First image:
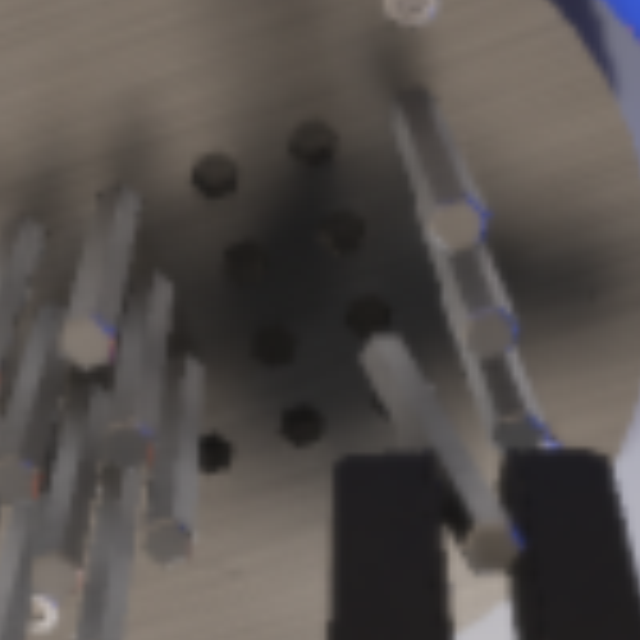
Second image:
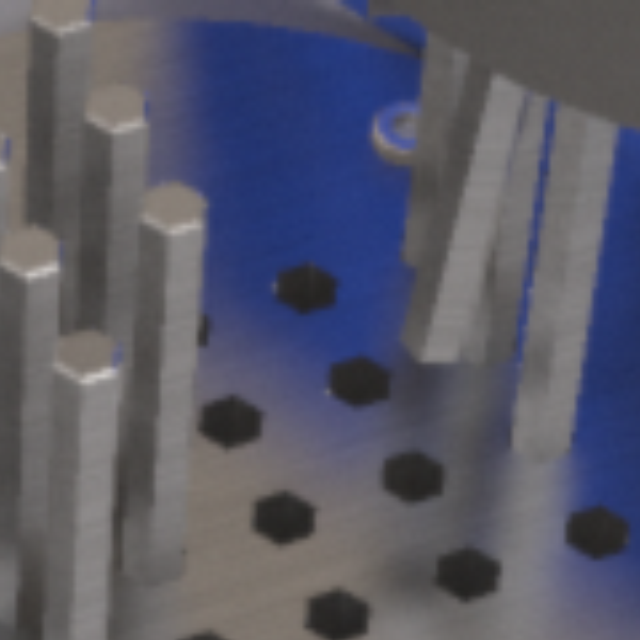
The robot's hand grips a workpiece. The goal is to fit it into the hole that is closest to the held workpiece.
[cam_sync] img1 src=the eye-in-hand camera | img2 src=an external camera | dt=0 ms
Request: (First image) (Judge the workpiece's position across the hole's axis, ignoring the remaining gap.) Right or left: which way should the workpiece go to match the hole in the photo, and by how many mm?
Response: Left, 0.8 mm
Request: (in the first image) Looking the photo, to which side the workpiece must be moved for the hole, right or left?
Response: Left
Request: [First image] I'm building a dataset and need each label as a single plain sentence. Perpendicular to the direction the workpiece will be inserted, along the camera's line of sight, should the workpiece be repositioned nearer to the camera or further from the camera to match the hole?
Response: It should be repositioned further from the camera.
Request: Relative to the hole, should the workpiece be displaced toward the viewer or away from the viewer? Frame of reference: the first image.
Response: Away from the viewer
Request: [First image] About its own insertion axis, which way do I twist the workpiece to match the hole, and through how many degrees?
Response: Counterclockwise, through 17 degrees.
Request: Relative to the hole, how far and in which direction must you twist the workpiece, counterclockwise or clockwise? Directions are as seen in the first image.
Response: Twist it 17° counterclockwise.
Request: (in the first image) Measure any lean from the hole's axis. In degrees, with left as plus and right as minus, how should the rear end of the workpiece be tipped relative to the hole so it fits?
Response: +6°
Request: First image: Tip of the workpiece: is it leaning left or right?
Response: Left.
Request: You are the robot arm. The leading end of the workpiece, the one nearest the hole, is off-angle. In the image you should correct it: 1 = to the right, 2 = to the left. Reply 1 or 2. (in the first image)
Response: 1
